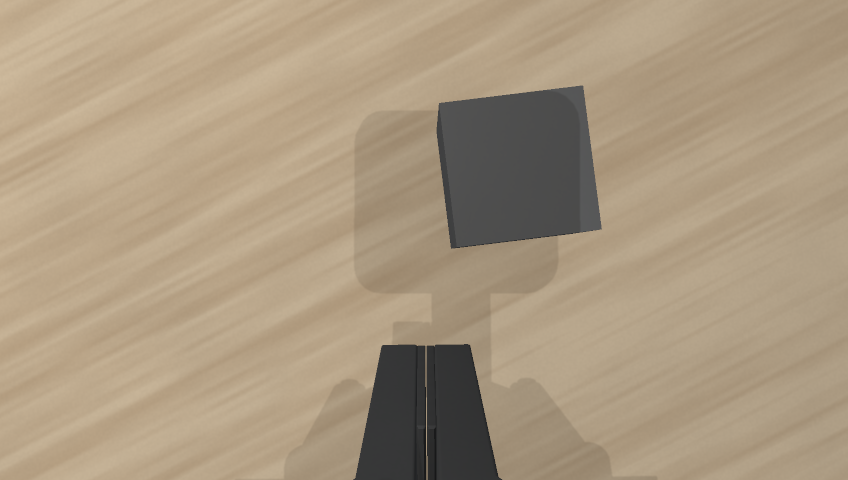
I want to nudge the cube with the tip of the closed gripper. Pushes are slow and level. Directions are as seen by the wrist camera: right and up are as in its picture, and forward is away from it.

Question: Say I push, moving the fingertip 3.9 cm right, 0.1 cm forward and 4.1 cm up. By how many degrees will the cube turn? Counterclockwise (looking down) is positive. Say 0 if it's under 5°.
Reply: 24

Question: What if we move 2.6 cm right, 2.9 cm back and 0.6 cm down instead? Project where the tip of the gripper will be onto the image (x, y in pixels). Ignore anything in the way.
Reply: [579, 451]

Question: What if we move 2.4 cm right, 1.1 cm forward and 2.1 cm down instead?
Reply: [530, 458]

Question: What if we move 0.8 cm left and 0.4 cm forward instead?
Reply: [392, 373]
